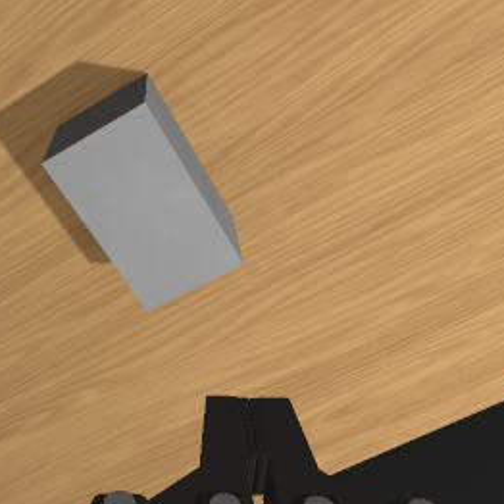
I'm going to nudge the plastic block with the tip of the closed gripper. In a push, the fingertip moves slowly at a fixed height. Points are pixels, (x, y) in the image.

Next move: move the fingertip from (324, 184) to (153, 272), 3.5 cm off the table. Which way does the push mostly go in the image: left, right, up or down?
left

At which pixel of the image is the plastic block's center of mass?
(147, 193)

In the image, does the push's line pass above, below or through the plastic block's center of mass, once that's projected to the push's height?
Below it

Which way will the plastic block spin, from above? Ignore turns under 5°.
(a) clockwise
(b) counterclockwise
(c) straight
a
